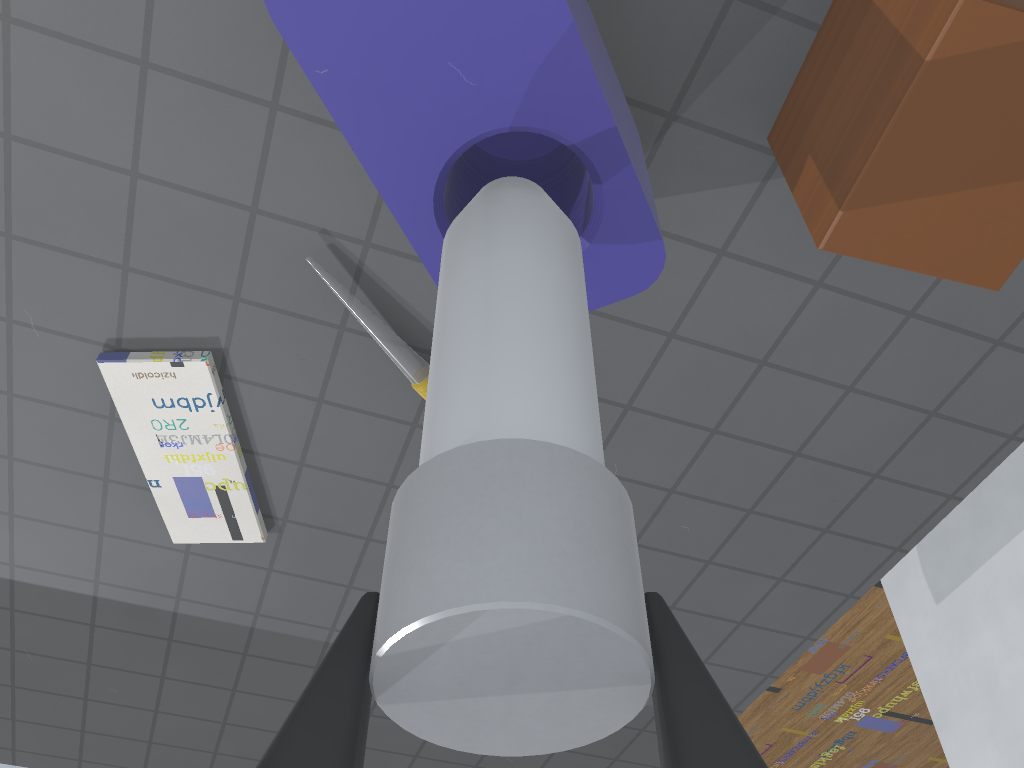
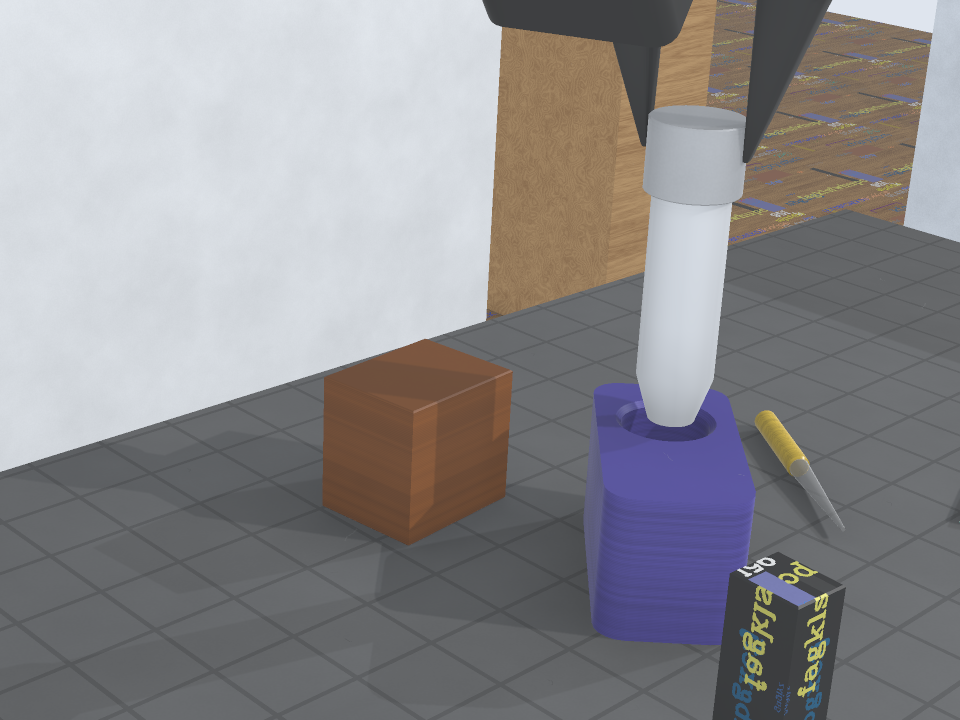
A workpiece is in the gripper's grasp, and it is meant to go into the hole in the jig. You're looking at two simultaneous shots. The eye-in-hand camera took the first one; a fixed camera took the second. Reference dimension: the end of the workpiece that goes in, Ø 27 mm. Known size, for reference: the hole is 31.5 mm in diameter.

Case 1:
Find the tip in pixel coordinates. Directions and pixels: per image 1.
(511, 212)

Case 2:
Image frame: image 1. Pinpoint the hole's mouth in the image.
(518, 206)

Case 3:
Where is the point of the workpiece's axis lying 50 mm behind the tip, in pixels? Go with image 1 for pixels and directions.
(511, 369)

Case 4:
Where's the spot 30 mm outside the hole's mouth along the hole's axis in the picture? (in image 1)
(519, 291)

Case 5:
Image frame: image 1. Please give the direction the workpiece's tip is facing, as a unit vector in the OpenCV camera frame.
[0.00, -0.66, 0.75]

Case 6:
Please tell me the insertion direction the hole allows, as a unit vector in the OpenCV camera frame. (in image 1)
[0.00, -0.66, 0.75]

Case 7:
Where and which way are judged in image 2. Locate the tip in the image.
(670, 417)

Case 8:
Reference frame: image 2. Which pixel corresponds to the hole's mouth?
(665, 419)

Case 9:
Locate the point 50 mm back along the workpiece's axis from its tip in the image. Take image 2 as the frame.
(683, 283)

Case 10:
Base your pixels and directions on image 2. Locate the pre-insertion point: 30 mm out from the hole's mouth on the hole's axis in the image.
(673, 340)

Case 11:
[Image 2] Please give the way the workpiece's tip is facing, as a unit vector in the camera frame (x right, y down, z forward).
[-0.04, 0.92, 0.38]

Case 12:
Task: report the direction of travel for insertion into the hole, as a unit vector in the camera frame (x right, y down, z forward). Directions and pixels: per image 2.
[-0.05, 0.92, 0.38]

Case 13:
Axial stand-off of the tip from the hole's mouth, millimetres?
1 mm

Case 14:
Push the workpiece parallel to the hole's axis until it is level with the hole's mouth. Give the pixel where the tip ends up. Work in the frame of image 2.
(670, 420)

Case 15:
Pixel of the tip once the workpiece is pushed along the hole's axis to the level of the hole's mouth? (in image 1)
(512, 209)
